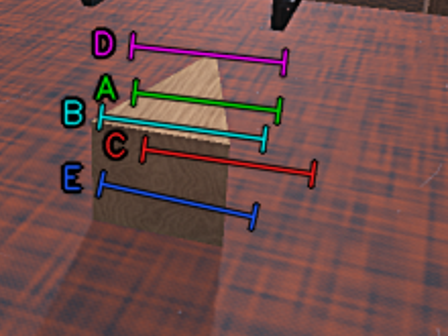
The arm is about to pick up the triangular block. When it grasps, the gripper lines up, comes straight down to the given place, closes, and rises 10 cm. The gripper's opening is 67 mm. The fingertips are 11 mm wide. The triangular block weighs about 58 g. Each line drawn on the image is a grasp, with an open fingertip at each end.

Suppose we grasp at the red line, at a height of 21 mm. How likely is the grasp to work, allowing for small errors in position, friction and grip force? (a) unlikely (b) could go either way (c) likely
a
